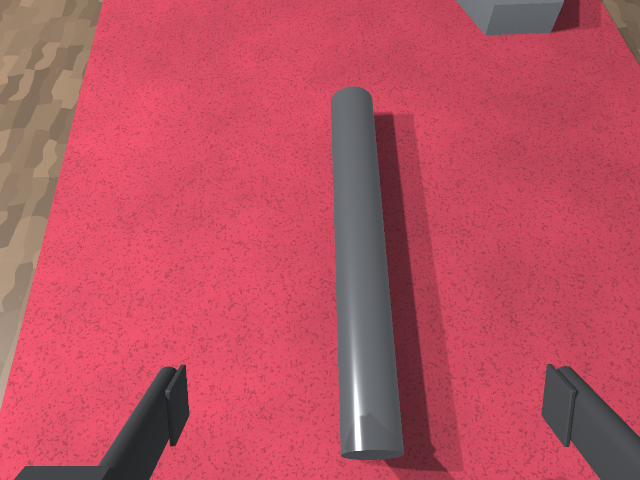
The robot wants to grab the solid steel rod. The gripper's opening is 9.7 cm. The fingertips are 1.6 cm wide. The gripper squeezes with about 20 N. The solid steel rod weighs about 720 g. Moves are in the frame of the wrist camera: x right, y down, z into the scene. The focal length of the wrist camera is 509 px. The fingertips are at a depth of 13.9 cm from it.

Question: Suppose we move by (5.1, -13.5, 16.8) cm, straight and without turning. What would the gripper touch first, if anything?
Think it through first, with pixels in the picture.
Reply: Path of the gripper's tip: (365, 389) to (425, 83)
Height above the table: 8.7 cm to 1.4 cm
After 19.3 cm, a finger hits the solid steel rod at (334, 116).
Answer: The solid steel rod

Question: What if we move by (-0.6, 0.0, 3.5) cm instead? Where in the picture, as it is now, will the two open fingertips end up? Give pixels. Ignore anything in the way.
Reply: (197, 359) and (481, 359)
